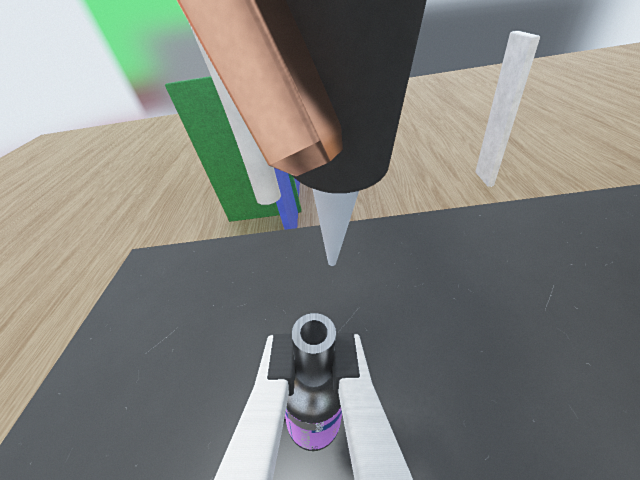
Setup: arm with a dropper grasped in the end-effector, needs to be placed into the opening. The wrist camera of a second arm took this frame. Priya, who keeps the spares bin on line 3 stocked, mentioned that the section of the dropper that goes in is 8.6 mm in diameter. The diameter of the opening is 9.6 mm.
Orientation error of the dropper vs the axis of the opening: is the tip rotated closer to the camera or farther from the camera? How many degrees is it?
farther, 10 degrees
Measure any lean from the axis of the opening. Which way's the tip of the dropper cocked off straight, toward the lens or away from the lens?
Away
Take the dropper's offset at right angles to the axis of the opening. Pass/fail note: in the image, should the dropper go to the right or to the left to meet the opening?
To the left
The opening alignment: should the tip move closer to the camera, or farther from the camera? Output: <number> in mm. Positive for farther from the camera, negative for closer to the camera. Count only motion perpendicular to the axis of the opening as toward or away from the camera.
10
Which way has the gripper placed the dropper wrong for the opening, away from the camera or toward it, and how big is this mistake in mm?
Toward the camera, 10 mm.
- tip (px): [332, 262]
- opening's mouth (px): [313, 332]
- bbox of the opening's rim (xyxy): [300, 320, 327, 345]
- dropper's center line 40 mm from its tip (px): [342, 52]
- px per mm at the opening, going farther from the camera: 2.6
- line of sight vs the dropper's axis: 34 degrees
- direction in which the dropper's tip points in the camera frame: [-0.02, 0.63, 0.78]
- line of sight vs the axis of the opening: 30 degrees
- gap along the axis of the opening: 45 mm
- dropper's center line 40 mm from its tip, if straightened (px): [346, 37]
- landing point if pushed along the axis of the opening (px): [326, 360]
